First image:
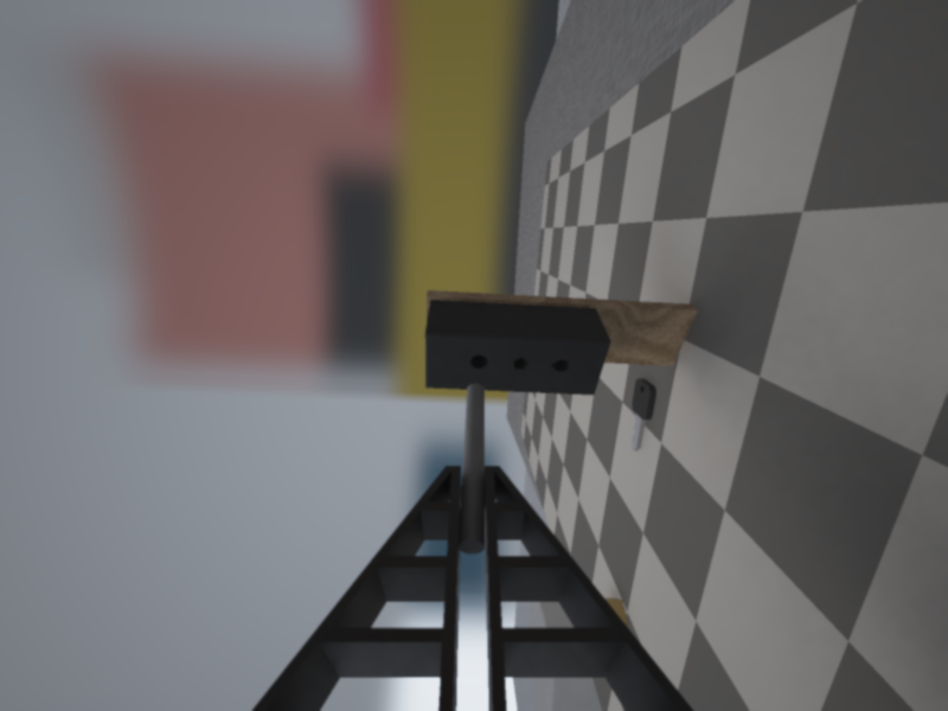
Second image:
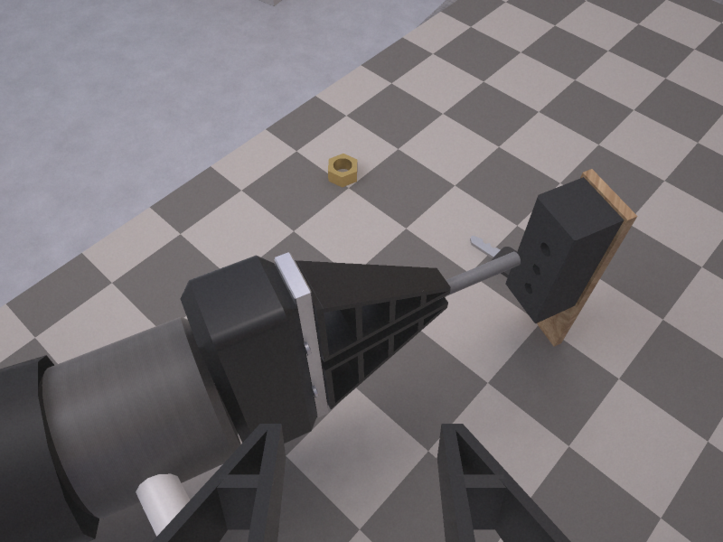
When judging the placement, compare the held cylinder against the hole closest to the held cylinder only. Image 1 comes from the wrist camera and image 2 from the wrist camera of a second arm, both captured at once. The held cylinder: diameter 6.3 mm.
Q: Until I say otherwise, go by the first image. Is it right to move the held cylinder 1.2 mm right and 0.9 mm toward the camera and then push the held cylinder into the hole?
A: Yes. It's already straight, so go ahead.
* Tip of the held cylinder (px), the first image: (475,390)
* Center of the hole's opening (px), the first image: (478,361)
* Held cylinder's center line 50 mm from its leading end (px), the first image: (472,518)
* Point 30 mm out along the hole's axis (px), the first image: (480,419)
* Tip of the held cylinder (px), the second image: (516,258)
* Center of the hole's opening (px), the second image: (545,249)
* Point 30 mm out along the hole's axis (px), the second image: (487,274)
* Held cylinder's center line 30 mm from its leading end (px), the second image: (457,283)
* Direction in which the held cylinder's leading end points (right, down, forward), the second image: [0.89, -0.35, 0.28]
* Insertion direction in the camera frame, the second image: [0.90, -0.36, 0.25]
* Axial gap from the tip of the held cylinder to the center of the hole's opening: 15.1 mm
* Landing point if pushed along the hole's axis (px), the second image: (544,246)
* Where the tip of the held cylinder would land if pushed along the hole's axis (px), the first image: (475,363)

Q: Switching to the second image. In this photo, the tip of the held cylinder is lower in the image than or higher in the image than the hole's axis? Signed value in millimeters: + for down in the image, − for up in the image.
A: -1.4

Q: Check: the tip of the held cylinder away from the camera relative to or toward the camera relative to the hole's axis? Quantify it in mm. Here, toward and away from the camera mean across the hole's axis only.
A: Toward, 0.6 mm
